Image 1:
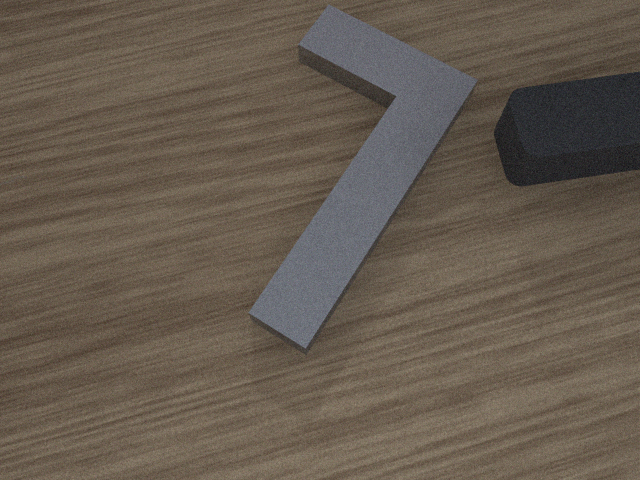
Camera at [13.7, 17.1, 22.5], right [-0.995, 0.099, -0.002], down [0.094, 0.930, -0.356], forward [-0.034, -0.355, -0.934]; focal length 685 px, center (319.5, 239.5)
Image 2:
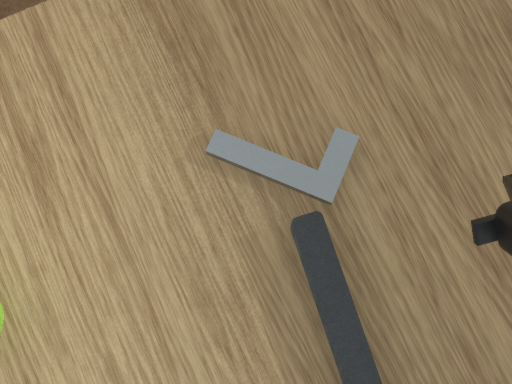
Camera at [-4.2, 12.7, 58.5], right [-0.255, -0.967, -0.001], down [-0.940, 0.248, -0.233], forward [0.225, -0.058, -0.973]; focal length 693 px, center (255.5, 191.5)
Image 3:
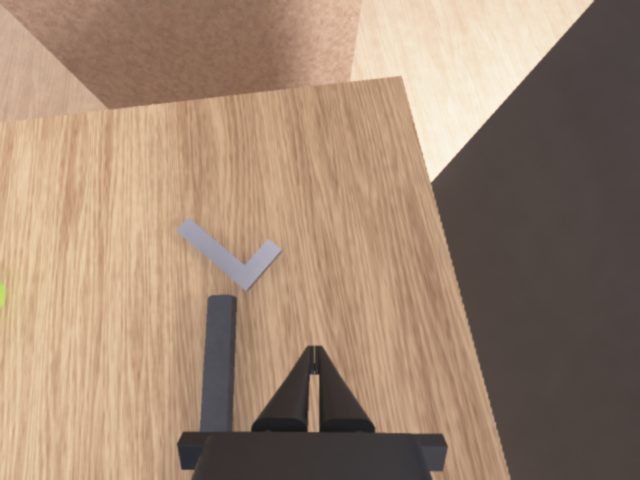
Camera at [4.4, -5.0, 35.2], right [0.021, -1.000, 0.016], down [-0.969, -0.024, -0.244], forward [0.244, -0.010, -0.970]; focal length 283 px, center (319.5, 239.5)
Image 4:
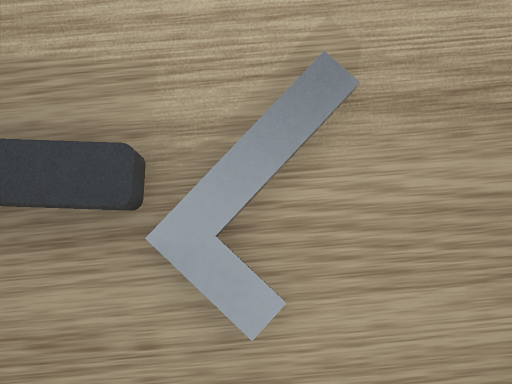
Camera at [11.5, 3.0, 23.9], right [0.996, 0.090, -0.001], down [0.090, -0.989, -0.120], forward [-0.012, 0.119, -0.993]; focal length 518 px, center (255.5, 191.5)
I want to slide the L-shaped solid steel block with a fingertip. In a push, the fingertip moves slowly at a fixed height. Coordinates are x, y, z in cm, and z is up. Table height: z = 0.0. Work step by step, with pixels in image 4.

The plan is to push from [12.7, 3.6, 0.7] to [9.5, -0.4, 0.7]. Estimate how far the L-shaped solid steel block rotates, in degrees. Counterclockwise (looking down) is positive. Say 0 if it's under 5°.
Center of mass: [249, 193]
Path: [284, 244] to [205, 329]
Looking along the push, its line passes 2.7 cm left of the center of mass.
Pushing on the left turns it clockwise.
Answer: -20
